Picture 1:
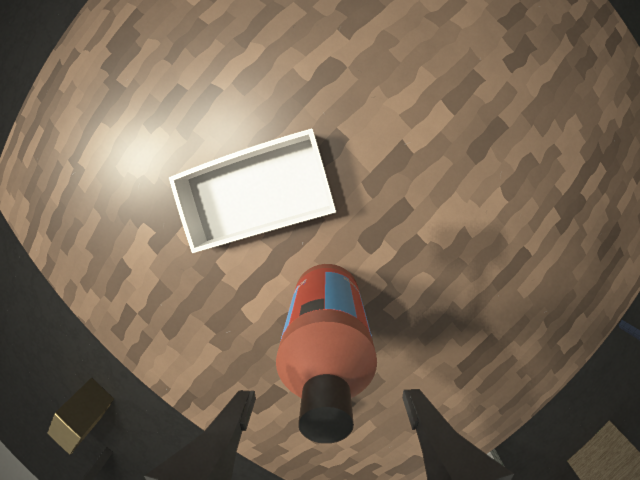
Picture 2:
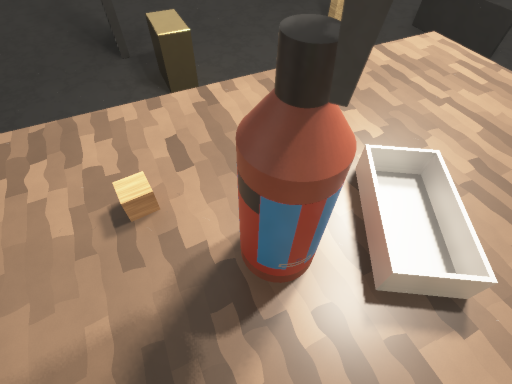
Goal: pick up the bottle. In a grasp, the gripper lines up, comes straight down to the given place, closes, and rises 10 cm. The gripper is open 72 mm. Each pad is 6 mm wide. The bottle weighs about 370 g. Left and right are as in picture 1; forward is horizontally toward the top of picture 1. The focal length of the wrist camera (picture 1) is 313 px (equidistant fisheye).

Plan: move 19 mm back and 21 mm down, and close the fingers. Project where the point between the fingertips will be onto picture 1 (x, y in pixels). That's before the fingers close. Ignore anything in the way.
[328, 399]

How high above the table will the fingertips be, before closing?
164 mm

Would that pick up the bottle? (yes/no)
yes

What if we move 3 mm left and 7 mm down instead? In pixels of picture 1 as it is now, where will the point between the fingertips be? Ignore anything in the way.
[322, 387]

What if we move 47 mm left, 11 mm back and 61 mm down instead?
[258, 349]

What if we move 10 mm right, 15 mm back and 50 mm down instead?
[343, 364]

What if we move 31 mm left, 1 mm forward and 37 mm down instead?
[276, 353]

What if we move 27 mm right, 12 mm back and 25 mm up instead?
[389, 448]

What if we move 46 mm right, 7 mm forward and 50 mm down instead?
[402, 334]
